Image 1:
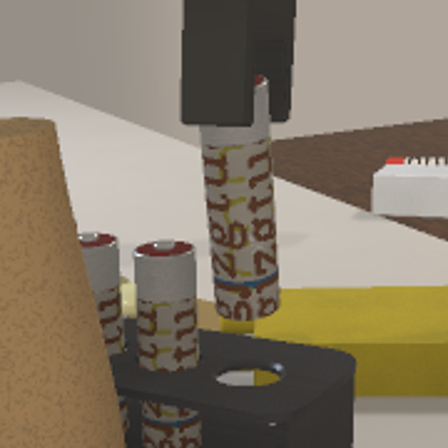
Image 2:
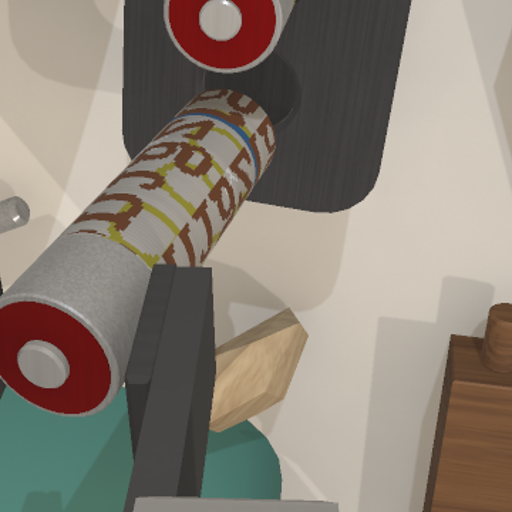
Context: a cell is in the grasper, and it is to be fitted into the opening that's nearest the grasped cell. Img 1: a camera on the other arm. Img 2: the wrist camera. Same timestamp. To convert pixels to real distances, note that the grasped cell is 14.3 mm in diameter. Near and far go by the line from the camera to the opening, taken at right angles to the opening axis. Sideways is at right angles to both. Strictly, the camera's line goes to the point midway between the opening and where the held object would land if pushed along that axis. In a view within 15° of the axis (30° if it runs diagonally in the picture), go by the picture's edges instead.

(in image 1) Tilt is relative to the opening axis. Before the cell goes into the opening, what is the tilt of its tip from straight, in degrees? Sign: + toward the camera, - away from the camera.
-7°
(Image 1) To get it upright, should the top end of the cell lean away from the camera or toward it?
away
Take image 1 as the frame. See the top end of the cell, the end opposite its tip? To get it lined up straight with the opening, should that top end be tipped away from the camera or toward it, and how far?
Away from the camera, 7 degrees.
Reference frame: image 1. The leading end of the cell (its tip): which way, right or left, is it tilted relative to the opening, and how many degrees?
Right, 3°
